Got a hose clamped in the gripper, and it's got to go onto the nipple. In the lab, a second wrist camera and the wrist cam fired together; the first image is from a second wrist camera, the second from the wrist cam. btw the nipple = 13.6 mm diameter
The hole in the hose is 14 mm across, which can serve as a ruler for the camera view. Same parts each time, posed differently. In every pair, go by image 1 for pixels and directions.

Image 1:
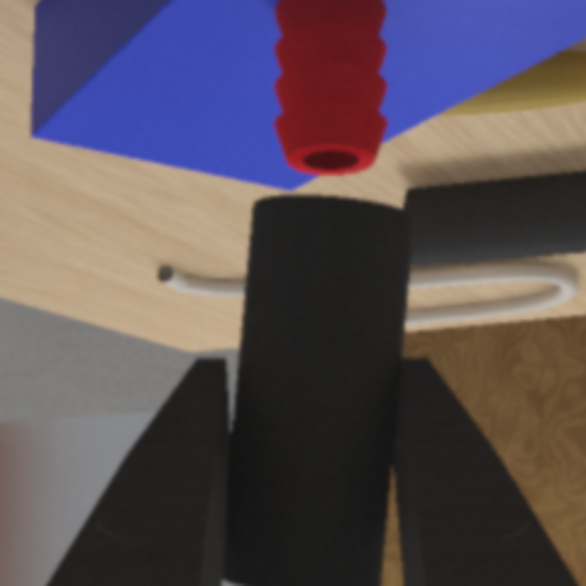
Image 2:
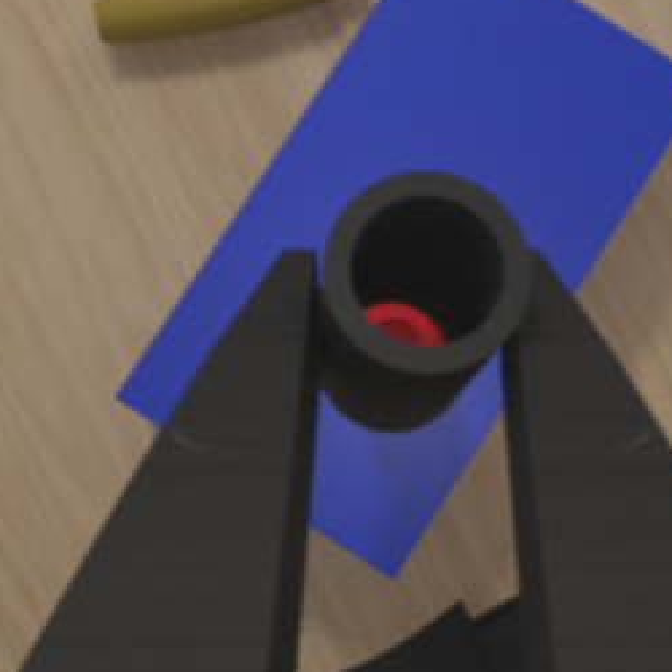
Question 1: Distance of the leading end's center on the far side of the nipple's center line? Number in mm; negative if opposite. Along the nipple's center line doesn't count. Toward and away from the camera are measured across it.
-2
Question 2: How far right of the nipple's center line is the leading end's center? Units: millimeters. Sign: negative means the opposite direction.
0
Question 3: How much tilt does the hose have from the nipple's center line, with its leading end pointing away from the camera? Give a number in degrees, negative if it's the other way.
-8
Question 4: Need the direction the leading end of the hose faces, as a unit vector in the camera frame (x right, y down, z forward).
[0.09, -1.00, -0.01]

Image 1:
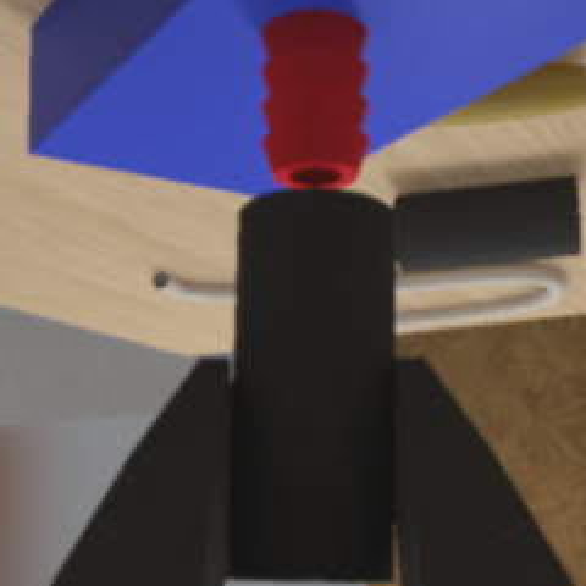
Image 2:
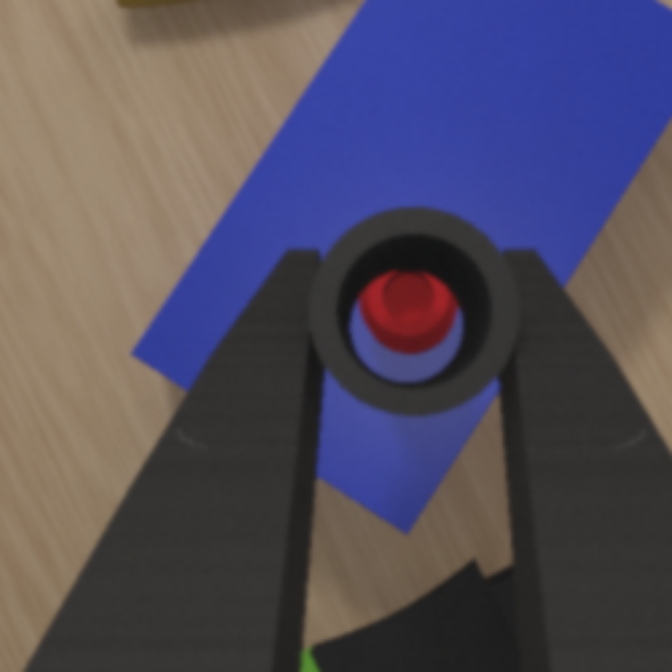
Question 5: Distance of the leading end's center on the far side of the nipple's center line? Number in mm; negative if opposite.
-5
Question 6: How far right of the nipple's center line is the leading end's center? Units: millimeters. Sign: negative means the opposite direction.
0
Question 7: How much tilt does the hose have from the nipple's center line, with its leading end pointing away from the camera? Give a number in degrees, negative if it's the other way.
3
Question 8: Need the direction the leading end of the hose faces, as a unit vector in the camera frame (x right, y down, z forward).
[0.02, -0.98, 0.17]
